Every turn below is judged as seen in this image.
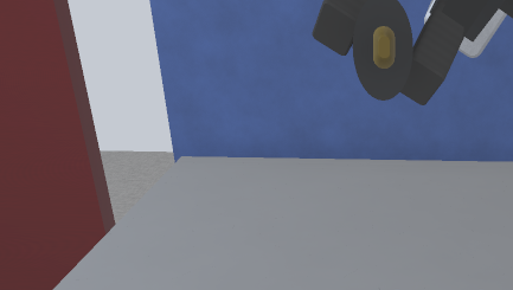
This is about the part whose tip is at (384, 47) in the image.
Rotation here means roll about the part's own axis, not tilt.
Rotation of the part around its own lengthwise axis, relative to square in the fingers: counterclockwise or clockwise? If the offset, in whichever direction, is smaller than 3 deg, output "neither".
Counterclockwise
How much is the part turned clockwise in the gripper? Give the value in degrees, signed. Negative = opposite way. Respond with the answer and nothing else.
-29
